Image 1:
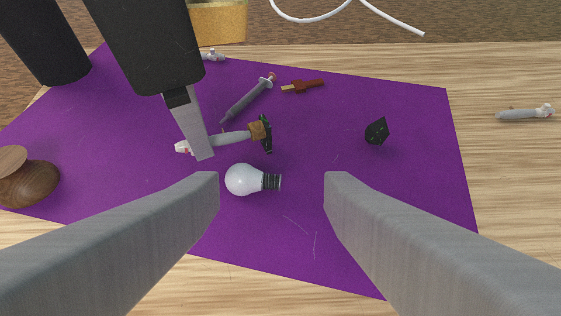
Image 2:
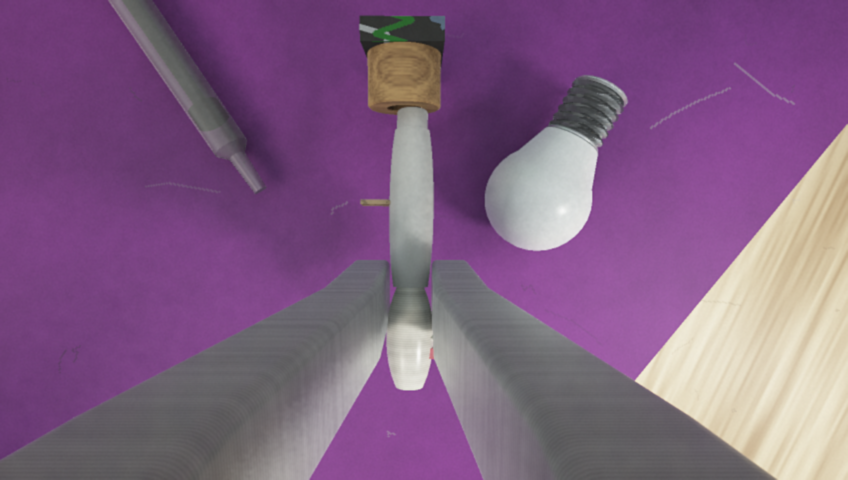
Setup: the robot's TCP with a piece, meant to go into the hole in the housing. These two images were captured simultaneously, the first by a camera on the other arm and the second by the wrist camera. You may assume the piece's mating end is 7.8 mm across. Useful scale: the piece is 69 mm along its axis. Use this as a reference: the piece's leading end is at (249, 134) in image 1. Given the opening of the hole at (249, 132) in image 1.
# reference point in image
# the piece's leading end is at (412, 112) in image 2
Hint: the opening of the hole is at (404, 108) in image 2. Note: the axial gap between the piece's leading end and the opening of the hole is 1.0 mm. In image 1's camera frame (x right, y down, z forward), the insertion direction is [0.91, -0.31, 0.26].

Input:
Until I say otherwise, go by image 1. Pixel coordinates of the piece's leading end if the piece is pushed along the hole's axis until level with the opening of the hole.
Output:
(250, 133)
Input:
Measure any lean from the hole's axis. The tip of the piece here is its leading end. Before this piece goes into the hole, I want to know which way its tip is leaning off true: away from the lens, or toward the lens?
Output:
Away from the lens
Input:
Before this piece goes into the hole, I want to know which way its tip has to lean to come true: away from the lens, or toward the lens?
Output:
Toward the lens
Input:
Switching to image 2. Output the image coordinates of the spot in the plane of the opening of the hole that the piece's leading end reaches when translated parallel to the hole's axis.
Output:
(412, 108)
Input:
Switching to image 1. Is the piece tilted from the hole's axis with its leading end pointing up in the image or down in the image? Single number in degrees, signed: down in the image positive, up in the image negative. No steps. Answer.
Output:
6
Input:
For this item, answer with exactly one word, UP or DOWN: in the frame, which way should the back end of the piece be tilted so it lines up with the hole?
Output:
DOWN
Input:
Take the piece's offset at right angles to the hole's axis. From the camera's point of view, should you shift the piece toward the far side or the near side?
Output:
The far side
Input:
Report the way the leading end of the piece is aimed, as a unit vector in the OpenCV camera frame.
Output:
[0.91, -0.21, 0.37]
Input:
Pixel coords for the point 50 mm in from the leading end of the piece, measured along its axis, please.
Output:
(197, 143)
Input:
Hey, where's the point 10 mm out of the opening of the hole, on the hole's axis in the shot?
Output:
(240, 135)
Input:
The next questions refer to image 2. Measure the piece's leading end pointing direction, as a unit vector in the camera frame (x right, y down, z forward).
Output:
[0.01, -1.00, 0.05]
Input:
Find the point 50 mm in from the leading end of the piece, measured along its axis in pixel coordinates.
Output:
(410, 307)
